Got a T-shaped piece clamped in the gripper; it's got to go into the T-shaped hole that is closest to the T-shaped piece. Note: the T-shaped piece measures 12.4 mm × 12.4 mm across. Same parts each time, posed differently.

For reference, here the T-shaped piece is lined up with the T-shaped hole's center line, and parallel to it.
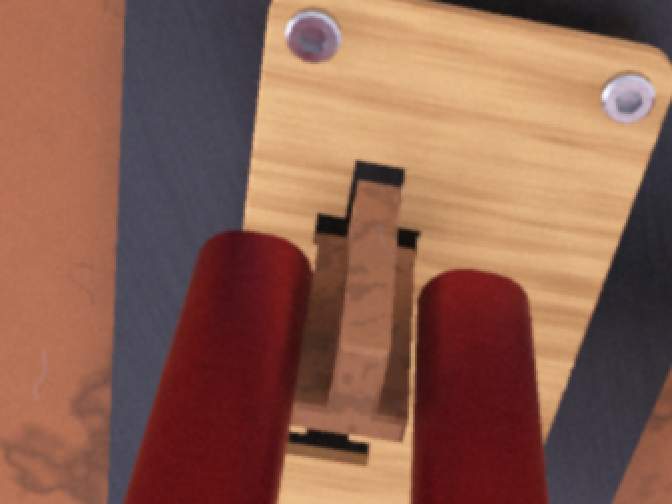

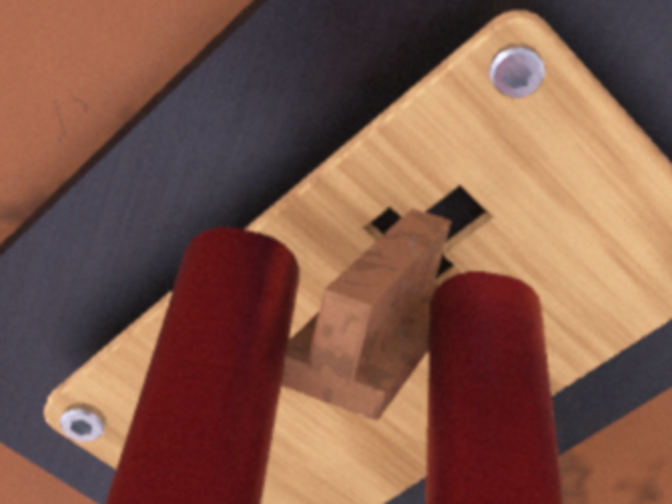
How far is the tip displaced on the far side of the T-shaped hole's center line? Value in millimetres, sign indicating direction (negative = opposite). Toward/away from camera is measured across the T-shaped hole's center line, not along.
1.7

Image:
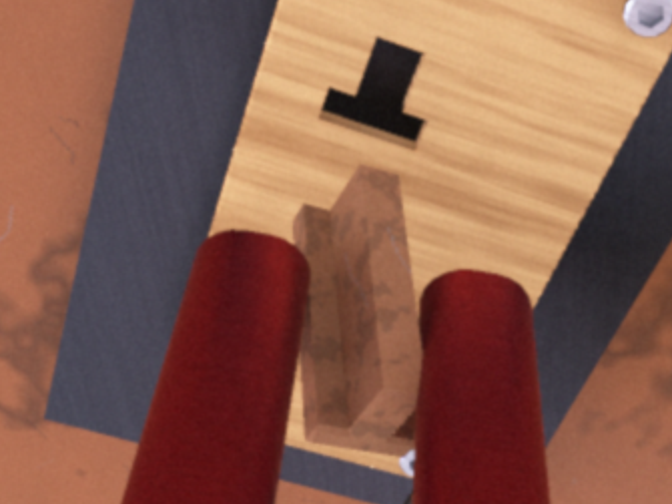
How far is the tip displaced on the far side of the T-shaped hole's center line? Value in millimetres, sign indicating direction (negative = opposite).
7.5

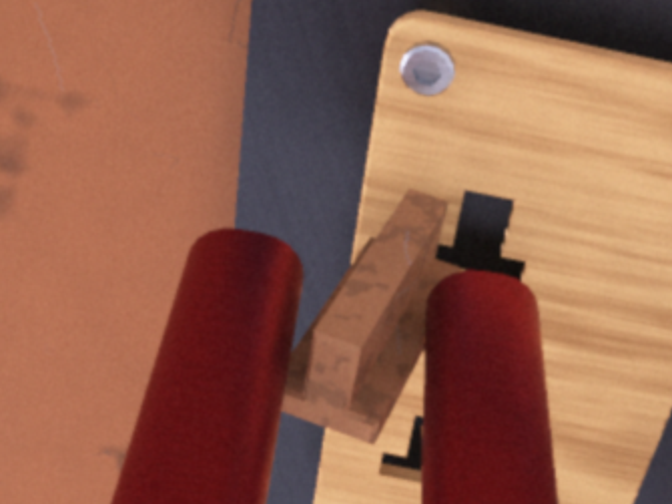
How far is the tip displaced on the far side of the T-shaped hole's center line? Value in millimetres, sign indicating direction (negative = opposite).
-1.7

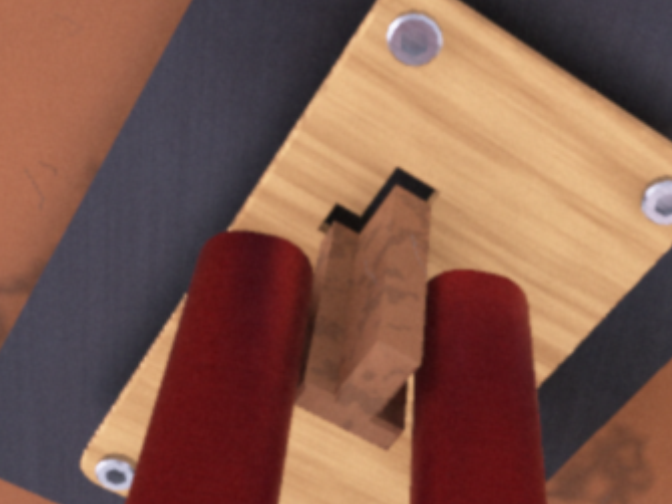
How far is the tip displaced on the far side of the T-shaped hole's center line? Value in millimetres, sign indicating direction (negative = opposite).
0.2
